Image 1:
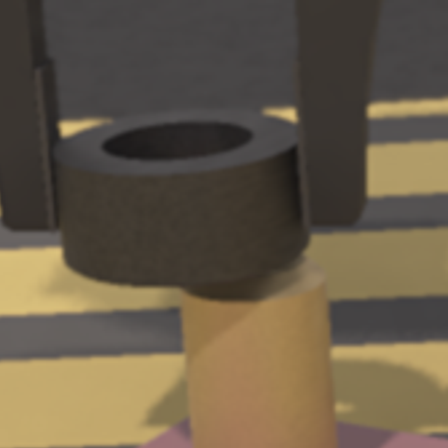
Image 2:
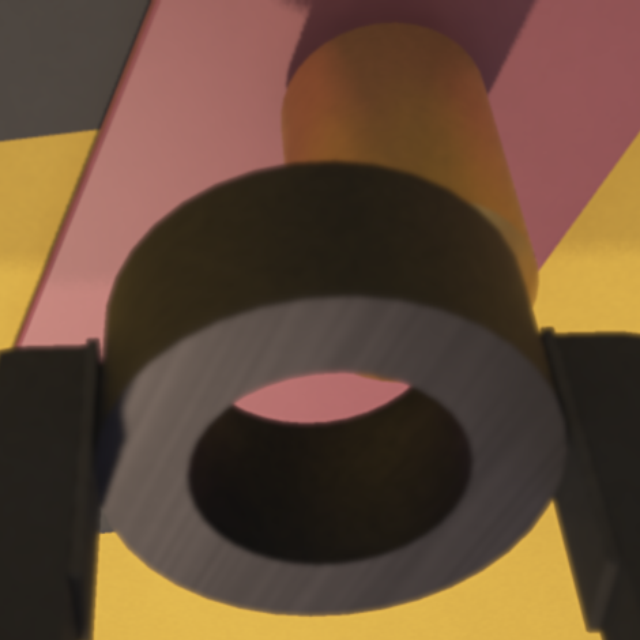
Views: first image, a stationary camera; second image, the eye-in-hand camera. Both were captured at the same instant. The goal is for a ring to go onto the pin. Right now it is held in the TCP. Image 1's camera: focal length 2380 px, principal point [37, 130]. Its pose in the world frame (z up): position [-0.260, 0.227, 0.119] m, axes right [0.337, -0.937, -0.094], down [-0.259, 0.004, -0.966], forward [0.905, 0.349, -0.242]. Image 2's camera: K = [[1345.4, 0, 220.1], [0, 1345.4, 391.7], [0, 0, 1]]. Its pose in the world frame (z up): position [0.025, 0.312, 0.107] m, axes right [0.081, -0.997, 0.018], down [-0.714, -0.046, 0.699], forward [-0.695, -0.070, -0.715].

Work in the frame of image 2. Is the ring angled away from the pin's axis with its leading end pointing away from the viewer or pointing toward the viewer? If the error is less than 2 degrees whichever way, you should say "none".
none
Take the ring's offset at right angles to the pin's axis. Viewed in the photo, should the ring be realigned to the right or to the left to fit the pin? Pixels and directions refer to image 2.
Right
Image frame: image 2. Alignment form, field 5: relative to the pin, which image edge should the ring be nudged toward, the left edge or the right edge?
Right edge
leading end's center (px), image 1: [186, 249]
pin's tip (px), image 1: [250, 261]
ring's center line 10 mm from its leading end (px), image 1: [178, 159]
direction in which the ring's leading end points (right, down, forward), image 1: [0.09, 0.97, 0.24]
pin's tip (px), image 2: [421, 316]
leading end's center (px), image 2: [315, 333]
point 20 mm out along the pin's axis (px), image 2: [468, 566]
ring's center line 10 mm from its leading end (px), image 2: [326, 449]
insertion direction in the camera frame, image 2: [-0.02, -0.70, 0.72]
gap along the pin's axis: 1 mm
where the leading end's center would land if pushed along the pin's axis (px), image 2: [313, 318]
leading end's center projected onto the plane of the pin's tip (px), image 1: [187, 262]
